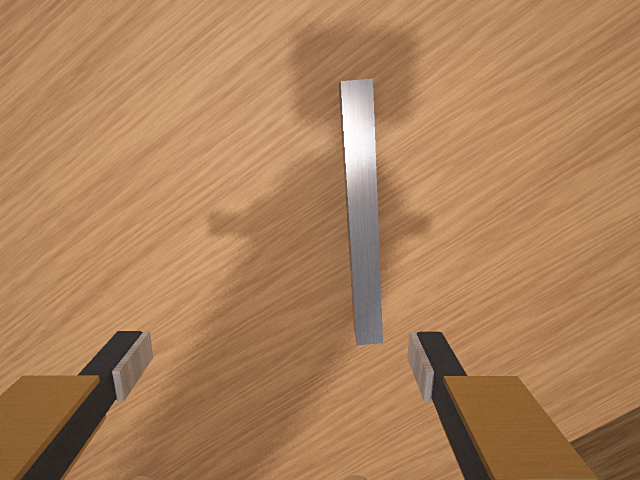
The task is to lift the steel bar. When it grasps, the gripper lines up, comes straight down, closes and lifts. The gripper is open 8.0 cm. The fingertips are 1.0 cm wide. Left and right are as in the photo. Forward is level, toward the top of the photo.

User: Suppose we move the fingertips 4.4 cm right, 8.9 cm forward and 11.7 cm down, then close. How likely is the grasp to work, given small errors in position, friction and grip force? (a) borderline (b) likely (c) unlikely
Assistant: a
